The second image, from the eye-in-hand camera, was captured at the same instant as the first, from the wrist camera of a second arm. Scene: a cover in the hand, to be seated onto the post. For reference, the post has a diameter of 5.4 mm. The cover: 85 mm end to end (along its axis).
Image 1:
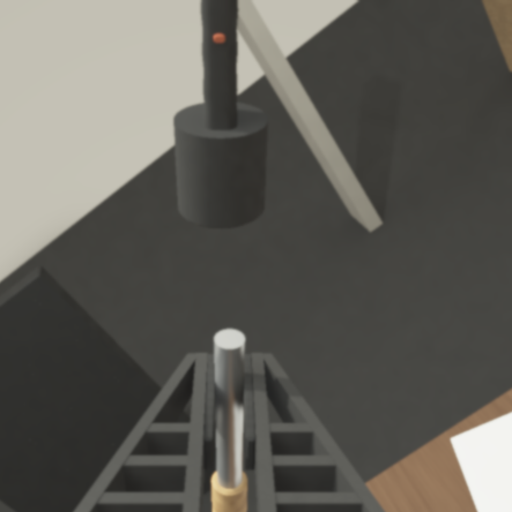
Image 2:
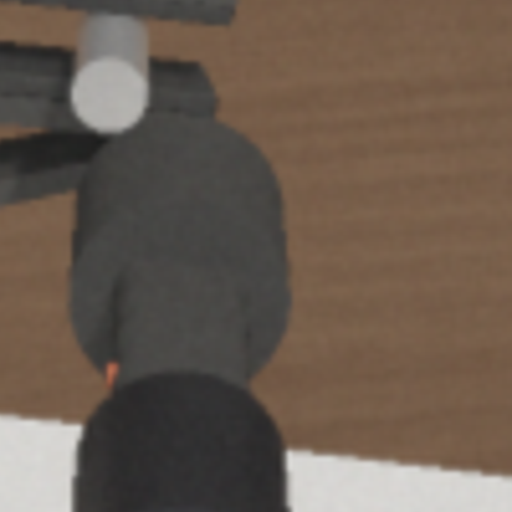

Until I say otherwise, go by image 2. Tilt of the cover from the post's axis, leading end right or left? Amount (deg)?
0°
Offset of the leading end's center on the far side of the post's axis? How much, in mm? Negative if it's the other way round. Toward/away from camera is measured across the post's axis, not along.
-1
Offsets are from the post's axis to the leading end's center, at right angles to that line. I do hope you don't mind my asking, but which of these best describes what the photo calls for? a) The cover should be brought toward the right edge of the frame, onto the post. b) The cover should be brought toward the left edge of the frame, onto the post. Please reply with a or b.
b
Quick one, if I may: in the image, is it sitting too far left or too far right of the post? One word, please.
right
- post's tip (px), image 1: (229, 338)
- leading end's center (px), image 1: (221, 207)
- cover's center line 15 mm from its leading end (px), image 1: (220, 112)
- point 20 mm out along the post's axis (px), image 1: (229, 240)
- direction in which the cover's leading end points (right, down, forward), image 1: [0.00, 0.75, 0.66]
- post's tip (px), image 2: (109, 95)
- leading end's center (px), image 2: (179, 212)
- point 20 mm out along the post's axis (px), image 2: (104, 201)
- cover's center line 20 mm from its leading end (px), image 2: (179, 343)
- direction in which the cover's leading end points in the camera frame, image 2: [0.00, -0.54, 0.84]
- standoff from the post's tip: 23 mm
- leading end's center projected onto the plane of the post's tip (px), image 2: (178, 89)
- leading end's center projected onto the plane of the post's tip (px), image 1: (222, 321)
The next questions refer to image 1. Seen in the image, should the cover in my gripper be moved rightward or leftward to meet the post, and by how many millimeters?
Rightward, 1 mm
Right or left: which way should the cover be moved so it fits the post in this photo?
right
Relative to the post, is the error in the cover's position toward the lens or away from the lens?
Away from the lens
